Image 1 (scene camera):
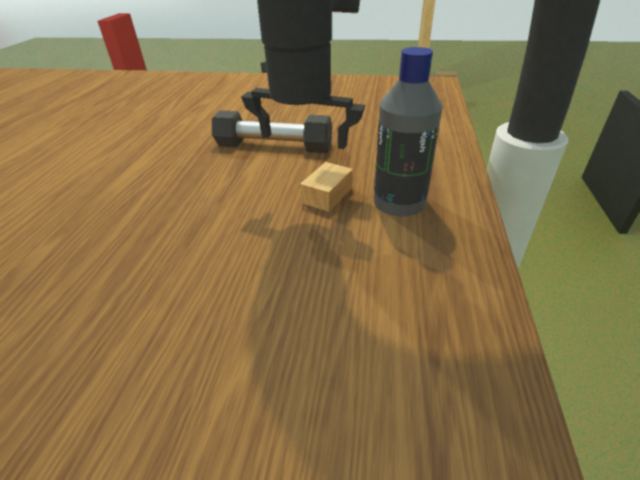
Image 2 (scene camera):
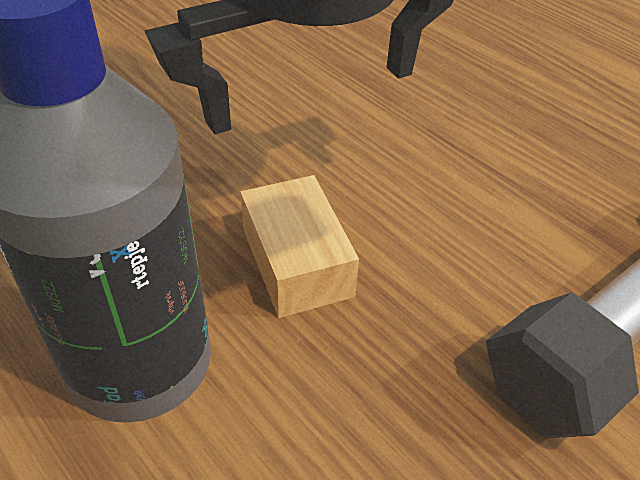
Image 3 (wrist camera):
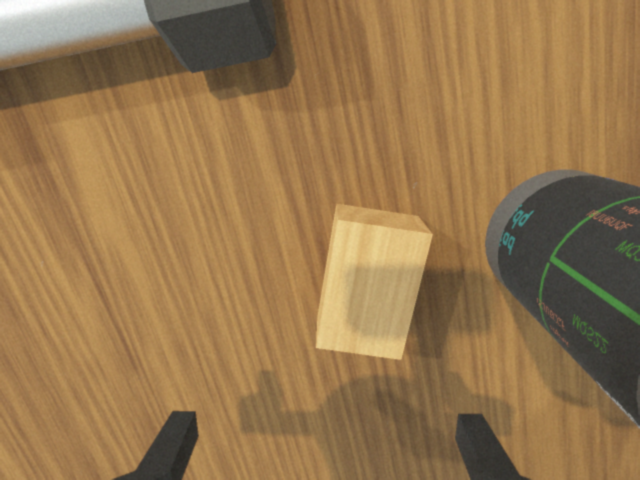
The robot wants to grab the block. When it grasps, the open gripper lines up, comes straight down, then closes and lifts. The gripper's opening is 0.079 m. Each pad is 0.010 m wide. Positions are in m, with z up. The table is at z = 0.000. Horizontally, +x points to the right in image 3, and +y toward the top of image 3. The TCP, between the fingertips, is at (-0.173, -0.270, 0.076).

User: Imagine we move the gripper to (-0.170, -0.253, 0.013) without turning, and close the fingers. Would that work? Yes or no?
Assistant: Yes

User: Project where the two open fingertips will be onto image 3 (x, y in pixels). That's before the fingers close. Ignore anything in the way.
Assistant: (244, 285) and (426, 286)

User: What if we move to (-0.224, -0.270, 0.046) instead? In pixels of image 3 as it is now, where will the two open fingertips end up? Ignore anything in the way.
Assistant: (86, 364) and (295, 365)

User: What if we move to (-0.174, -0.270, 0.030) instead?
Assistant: (229, 341) and (421, 342)
